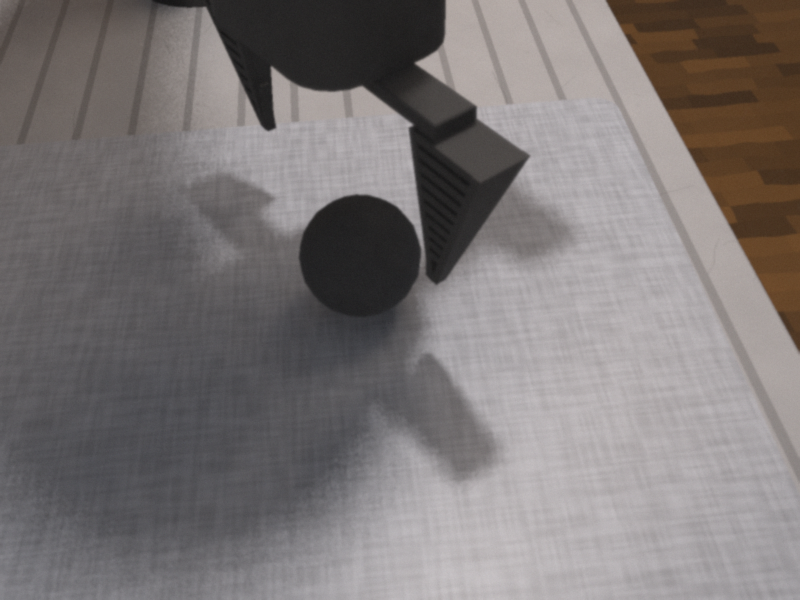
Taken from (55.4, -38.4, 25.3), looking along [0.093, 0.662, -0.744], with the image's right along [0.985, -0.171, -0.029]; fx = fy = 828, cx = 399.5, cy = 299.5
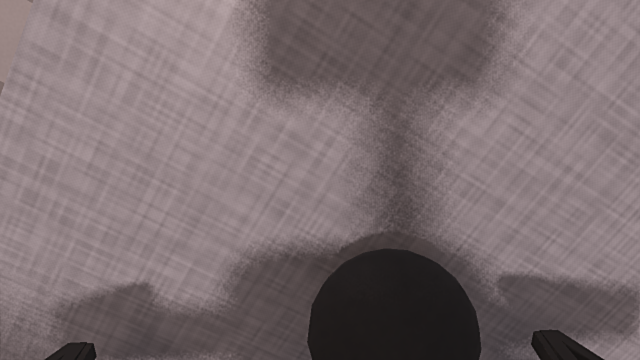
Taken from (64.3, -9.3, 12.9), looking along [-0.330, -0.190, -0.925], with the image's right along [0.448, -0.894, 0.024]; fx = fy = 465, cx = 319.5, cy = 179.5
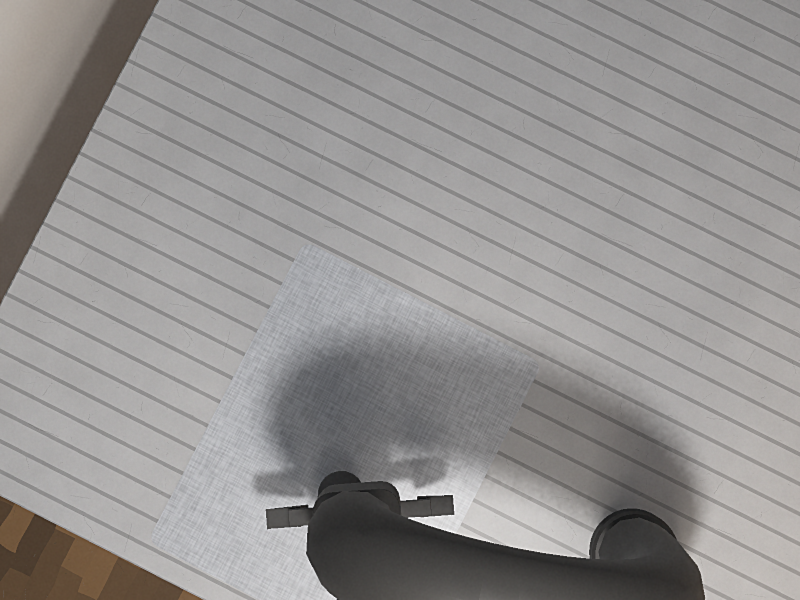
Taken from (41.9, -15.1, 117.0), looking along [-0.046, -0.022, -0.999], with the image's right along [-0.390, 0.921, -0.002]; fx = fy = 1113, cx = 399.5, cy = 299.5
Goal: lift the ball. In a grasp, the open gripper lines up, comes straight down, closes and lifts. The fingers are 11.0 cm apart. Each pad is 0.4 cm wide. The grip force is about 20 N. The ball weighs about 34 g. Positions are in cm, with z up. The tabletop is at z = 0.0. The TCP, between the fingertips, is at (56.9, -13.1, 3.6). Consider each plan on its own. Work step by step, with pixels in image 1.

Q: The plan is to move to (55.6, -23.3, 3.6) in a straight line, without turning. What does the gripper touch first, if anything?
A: Path of the gripper's tip: (344, 195) to (343, 409)
Height above the table: 3.6 cm to 3.6 cm
Nothing is in the way.
Answer: Nothing

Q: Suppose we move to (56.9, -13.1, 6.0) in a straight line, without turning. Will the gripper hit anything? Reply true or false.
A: Path of the gripper's tip: (344, 195) to (339, 146)
Height above the table: 3.6 cm to 6.0 cm
Nothing is in the way.
Answer: false

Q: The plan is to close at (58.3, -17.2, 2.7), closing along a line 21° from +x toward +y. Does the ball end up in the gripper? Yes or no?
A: Open fingertips: (261, 338) and (514, 224)
Their height above the table: 2.7 cm
Way in: clear.
The fingers overlap it by 1.2 cm from their tips.
They only catch its edge, so the first finger pushes it aside.
Answer: No

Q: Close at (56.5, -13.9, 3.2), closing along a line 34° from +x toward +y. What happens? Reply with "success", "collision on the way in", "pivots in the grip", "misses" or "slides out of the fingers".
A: Open fingertips: (221, 289) and (433, 154)
Their height above the table: 3.2 cm
Way in: clear.
The fingers overlap it by 1.1 cm from their tips.
They meet a corner or a slope.
That's too steep for friction to hold.
Answer: slides out of the fingers

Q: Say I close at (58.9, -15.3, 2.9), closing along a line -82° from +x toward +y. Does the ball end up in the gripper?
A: Open fingertips: (364, 154) and (450, 341)
Their height above the table: 2.9 cm
Way in: clear.
The fingers overlap it by 1.3 cm from their tips.
They meet a corner or a slope.
That's too steep for friction to hold.
Answer: No
